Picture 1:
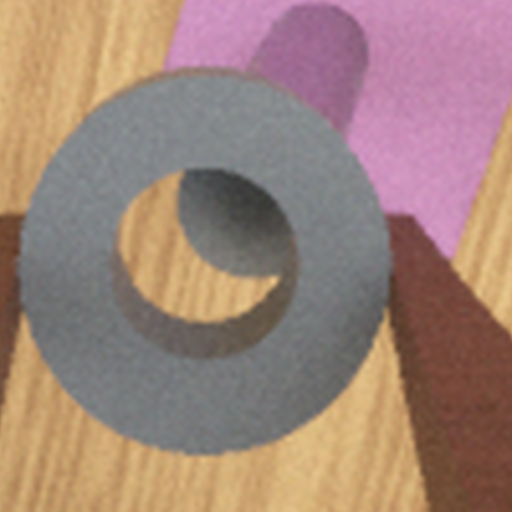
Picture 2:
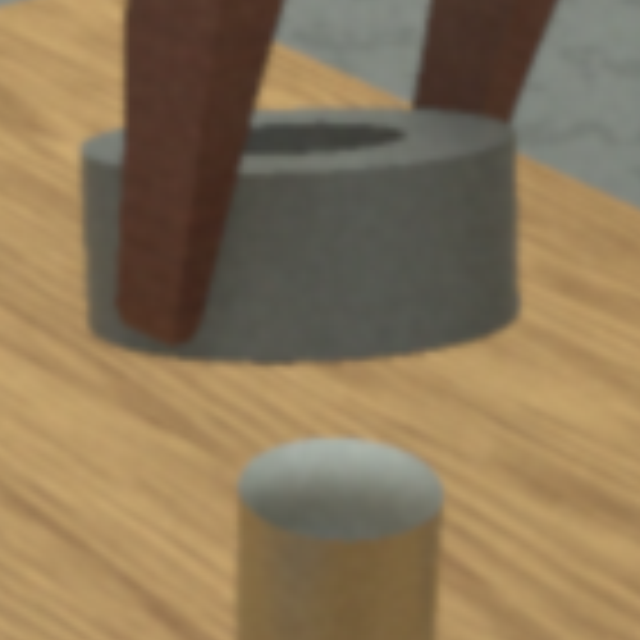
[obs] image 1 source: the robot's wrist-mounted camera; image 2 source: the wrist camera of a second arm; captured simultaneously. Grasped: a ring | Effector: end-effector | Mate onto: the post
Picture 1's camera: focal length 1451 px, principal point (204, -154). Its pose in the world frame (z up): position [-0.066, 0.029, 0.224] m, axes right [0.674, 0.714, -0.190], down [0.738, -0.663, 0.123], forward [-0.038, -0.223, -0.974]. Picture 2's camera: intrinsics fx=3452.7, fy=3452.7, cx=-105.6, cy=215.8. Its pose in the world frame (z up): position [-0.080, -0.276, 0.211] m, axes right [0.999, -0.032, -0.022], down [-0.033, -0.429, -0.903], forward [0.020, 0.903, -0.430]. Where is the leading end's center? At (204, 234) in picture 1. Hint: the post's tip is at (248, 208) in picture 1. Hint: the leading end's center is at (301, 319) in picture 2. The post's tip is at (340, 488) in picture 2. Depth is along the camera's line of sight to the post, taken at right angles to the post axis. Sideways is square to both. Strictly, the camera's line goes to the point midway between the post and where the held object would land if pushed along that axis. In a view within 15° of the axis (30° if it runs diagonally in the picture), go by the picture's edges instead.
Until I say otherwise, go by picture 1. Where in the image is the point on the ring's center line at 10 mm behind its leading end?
(204, 253)
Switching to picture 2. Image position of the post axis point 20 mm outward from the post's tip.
(349, 269)
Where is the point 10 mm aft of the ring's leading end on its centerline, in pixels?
(297, 196)
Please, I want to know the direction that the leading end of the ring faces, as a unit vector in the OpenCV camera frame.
[0.05, 0.99, 0.16]
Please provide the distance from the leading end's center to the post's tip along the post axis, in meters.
0.015 m
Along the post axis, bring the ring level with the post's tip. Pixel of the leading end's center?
(296, 486)
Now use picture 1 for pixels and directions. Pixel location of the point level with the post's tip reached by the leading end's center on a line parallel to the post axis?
(230, 182)
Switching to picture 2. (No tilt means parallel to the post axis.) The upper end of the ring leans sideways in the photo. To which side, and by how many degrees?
Left, 4°
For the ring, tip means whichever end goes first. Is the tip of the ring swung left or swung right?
It's swung right.
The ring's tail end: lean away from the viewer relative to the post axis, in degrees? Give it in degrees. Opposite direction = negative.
16
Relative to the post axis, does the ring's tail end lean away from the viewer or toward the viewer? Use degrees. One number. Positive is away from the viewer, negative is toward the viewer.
16
